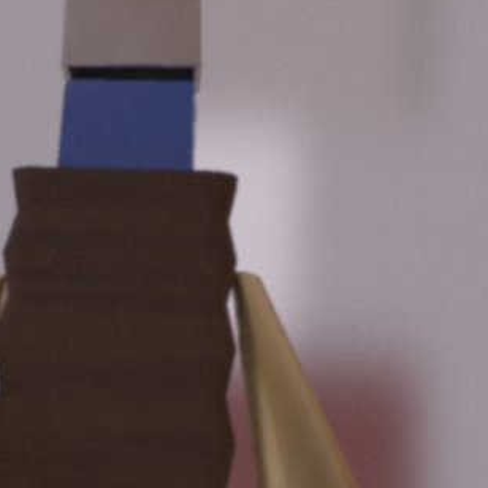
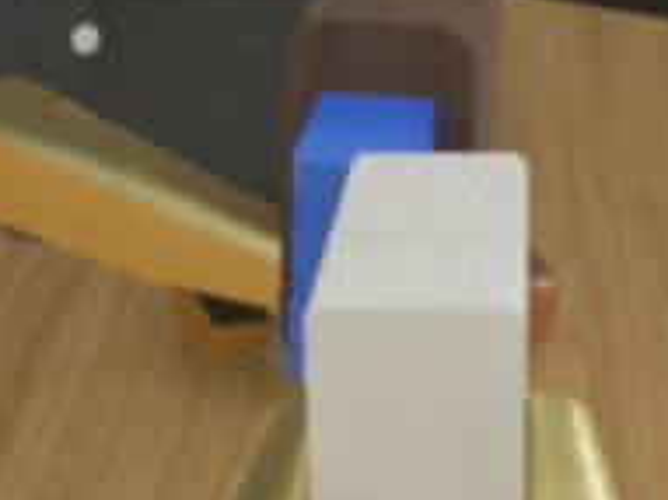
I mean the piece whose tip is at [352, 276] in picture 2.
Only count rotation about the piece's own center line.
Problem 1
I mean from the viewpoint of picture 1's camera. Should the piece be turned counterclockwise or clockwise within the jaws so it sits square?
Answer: clockwise
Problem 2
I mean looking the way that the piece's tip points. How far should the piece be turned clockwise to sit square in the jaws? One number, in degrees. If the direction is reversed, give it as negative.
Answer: +4
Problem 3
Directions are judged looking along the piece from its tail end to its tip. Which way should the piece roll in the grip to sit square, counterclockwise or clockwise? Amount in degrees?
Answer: clockwise, 4°
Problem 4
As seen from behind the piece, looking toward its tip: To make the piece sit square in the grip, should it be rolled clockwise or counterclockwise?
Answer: clockwise
